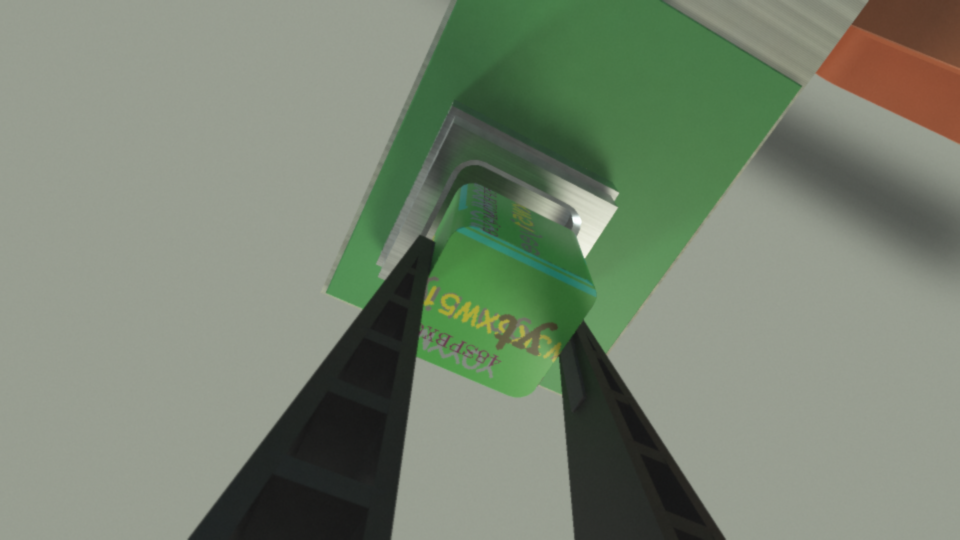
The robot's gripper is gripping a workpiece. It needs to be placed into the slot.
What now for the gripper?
It's lined up and straight, so push it straight in.
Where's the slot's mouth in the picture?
[494, 243]
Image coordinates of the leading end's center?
[493, 262]
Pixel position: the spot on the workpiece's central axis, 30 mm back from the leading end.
[495, 314]
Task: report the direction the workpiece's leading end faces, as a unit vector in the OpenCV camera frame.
[0.01, -0.43, 0.90]
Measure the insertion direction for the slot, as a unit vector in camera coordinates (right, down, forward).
[0.01, -0.43, 0.90]
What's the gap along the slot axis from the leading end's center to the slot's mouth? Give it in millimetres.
13.8 mm
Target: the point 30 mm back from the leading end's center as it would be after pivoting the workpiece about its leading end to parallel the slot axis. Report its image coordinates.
[495, 314]
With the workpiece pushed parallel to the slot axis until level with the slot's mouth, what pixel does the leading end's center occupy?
[493, 243]
